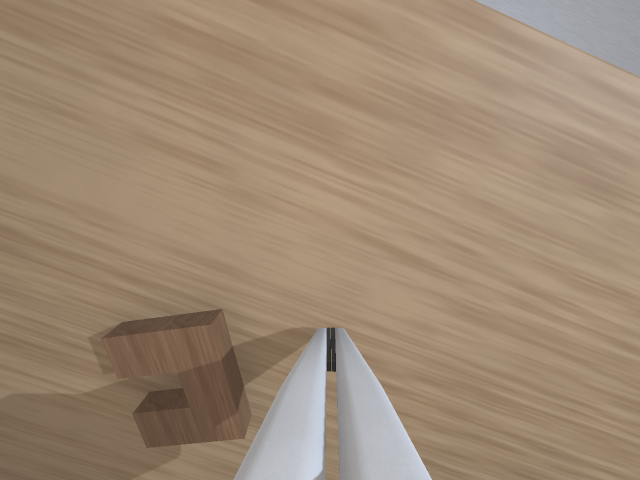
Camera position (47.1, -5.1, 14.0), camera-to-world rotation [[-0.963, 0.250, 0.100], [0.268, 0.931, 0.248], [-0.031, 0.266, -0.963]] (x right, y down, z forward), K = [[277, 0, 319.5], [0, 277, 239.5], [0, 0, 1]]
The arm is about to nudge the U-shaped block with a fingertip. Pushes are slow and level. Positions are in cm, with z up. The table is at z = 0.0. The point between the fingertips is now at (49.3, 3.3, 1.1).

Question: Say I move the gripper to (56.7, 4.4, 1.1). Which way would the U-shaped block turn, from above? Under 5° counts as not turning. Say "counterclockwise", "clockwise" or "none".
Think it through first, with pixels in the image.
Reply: The push goes from (330, 332) to (209, 378).
In the image, it goes mostly left.
The center of mass is at (188, 379). Projected to the push's height, it's at (185, 383).
The push's line passes through the center of mass.
Pushing left, through the center of mass, slides it with almost no turn.
Answer: none

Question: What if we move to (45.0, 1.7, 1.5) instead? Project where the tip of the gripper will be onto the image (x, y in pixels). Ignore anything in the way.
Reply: (406, 290)

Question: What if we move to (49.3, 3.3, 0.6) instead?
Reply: (330, 326)
